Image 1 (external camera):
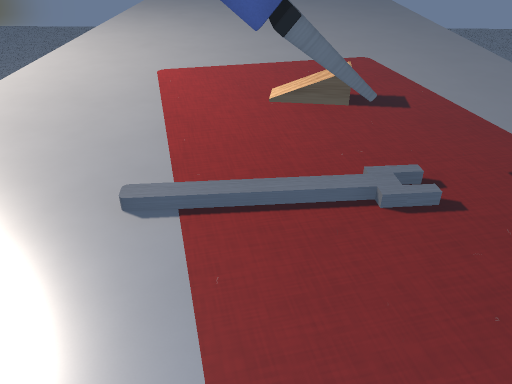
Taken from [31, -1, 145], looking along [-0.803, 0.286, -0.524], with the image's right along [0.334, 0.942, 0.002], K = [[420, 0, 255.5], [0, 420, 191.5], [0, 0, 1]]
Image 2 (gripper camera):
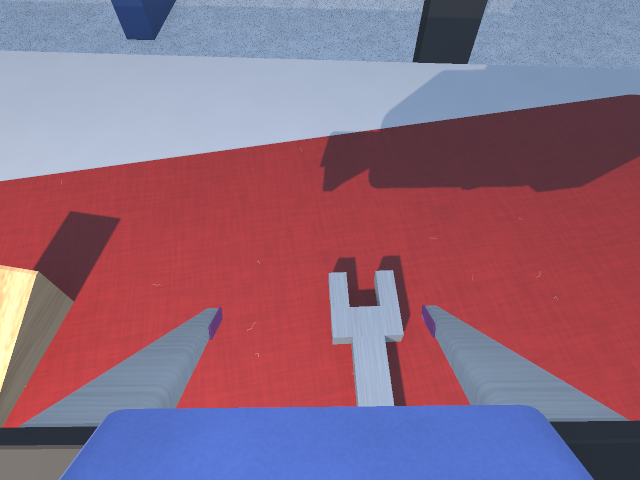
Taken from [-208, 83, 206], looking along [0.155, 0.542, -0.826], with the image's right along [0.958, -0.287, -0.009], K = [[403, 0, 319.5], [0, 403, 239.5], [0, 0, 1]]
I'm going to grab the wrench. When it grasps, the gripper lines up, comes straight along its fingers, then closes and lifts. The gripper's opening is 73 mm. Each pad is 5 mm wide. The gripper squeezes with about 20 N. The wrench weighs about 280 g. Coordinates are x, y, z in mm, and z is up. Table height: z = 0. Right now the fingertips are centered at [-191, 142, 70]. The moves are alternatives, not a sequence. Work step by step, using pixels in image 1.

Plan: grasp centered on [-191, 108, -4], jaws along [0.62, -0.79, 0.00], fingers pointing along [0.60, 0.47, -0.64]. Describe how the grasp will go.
Open fingertips: [269, 214] and [319, 167]
Their height above the table: -4 mm
Way in: a finger hits the wrench at [242, 187].
Answer: A finger hits the wrench on the way in.

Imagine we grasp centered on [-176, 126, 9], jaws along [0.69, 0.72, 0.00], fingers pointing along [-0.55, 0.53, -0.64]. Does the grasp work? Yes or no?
Open fingertips: [280, 167] and [390, 190]
Their height above the table: 9 mm
Way in: a finger hits the wrench at [390, 192].
Answer: No

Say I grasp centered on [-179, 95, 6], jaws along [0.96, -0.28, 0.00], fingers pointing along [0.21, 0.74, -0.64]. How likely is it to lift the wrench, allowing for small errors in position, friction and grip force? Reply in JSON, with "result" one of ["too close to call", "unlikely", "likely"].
Open fingertips: [281, 161] and [295, 221]
Their height above the table: 6 mm
Way in: clear.
The fingers overlap it by 9 mm from their tips.
Width at the pads: 16 mm
Once gripped, the pads press on it head-on.
Weight: about 280 g
Center of mass: [293, 189]
The pads can hold that.
Answer: {"result": "likely"}

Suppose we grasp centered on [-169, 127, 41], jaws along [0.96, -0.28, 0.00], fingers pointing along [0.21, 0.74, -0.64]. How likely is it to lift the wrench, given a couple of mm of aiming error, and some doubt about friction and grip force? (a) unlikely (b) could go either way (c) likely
Open fingertips: [331, 114] and [361, 166]
Their height above the table: 41 mm
Way in: clear.
Between the pads: nothing. They close 38 mm to the side of it.
Answer: a

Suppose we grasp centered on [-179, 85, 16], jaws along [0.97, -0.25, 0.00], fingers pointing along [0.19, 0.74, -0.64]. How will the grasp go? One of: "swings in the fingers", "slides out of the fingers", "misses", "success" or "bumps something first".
Open fingertips: [265, 150] and [280, 208]
Their height above the table: 16 mm
Way in: clear.
Between the pads: nothing. They close 6 mm to the side of it.
Answer: misses
